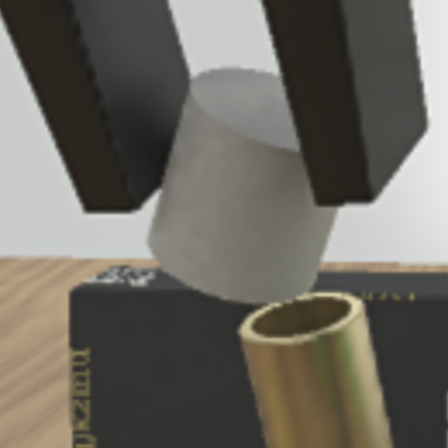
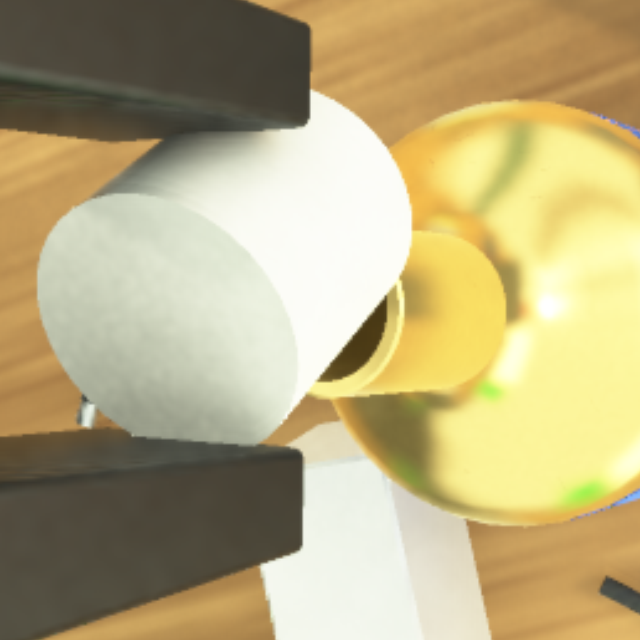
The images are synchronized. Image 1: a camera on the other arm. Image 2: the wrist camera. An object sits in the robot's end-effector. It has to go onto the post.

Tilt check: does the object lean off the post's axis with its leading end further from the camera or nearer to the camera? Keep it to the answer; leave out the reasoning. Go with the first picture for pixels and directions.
Further
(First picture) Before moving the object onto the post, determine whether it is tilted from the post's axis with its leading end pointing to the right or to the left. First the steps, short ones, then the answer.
Leading end at (231, 259)
10 mm back along its center line: (259, 170)
If it were straight, that would be at (208, 162)
The difference has a component of 47.4 px to the right
At about 10.74 px/mm, that's 47.4 / 10.74 = 4.4 mm
Its rear end leans asin(4.4 / 10) = 26° that way, so its leading end points to the left
Answer: Left
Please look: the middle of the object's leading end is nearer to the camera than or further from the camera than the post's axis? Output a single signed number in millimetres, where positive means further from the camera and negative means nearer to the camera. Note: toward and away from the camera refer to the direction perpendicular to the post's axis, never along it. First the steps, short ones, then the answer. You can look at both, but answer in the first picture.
The first picture: leading end at (231, 259), post at (301, 316)
The second picture: leading end at (292, 203), post at (322, 308)
Let g be the gap along the axis, d the offset away from the first picture's camera, and s the offset to the right in the first picture
s ≈ -5.3 mm
In the first picture it looks 6.9 mm out along the axis: 0.94 g + 0.35 d + 0.01 s = 6.9
In the second picture it looks 2.0 mm out along the axis: 0.5 g - 0.75 d - 0.43 s = 2.0
Solving: g = 5.8 mm, d = 4.2 mm
Answer: 4.2
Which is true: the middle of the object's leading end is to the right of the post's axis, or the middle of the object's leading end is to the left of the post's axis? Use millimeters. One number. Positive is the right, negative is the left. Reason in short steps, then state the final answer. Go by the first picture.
Leading end at (231, 259), post at (301, 316)
Gap along the axis ≈ 5.8 mm
Pushed straight on, it lands at (244, 314)
Its miss has a component of 55.4 px to the left
Scale that way ≈ 10.44 px/mm
Offset = 55.4 / 10.44 = 5.3 mm
Answer: -5.3
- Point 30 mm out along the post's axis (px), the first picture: (234, 14)
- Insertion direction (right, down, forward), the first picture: [0.14, 0.92, 0.36]
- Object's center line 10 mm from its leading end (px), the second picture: (219, 275)
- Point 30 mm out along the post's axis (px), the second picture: (20, 302)
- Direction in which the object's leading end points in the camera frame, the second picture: [0.45, -0.47, 0.76]
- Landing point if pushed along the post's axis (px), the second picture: (337, 209)
